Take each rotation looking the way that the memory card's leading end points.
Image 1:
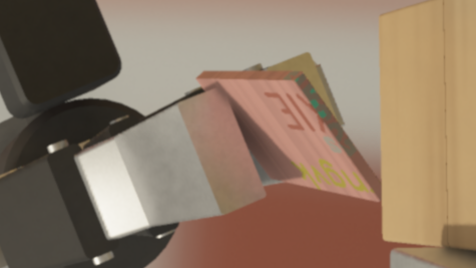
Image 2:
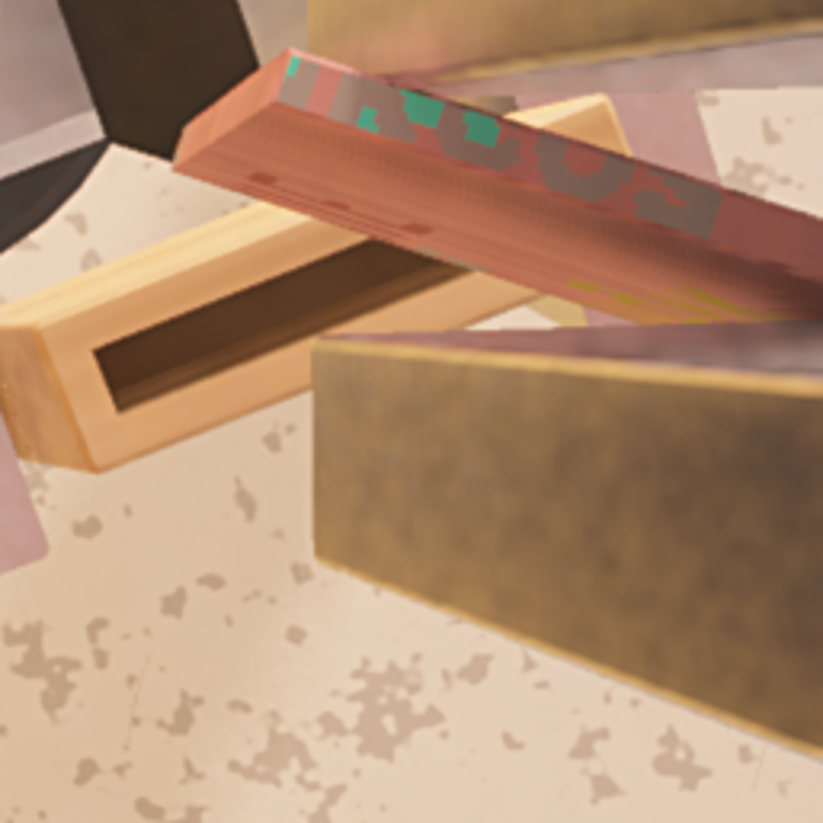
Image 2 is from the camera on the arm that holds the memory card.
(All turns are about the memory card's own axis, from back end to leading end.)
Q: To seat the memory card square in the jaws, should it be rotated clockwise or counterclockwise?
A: Counterclockwise
